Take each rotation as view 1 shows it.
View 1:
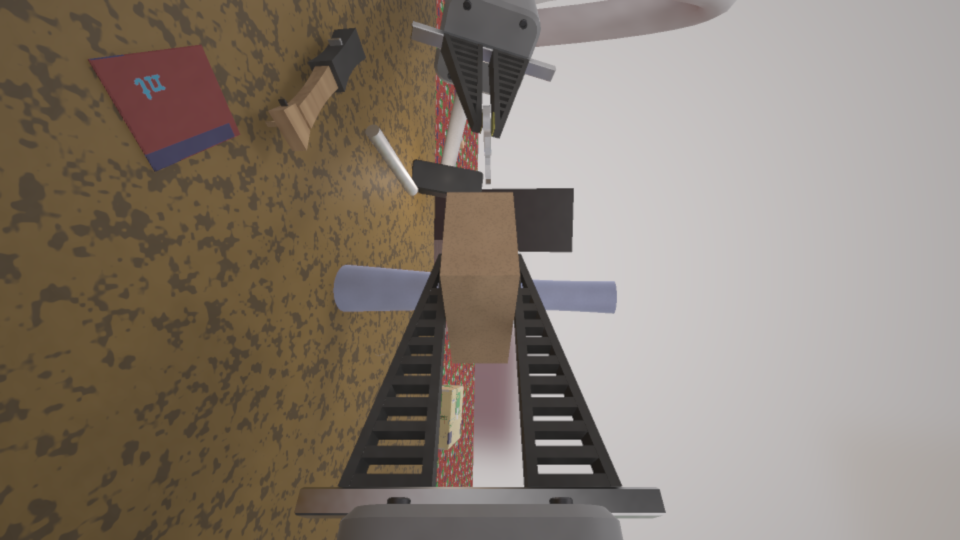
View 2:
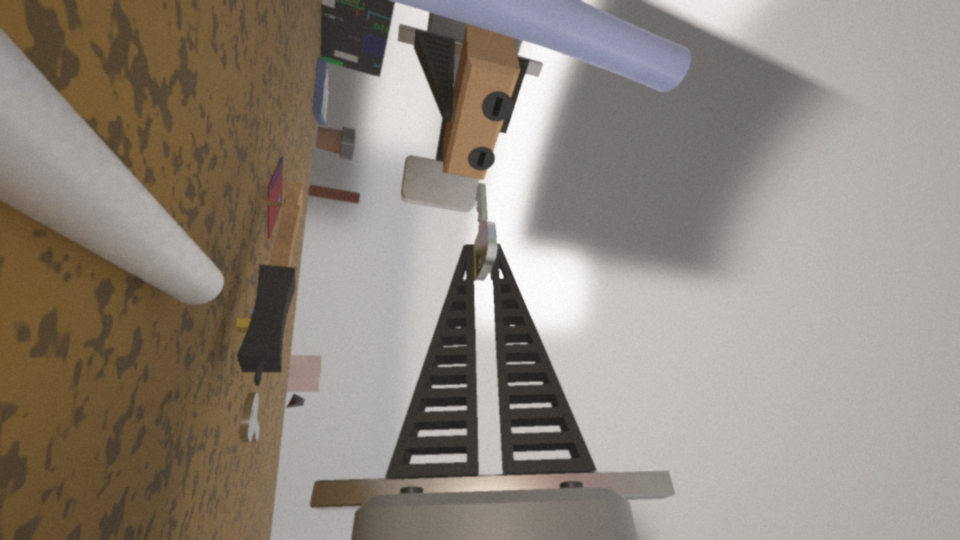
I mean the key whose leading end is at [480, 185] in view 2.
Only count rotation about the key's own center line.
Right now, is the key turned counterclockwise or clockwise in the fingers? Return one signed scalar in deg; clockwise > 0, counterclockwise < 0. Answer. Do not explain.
-19.0
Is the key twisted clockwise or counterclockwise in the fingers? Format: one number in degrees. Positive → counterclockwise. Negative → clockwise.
+19.0
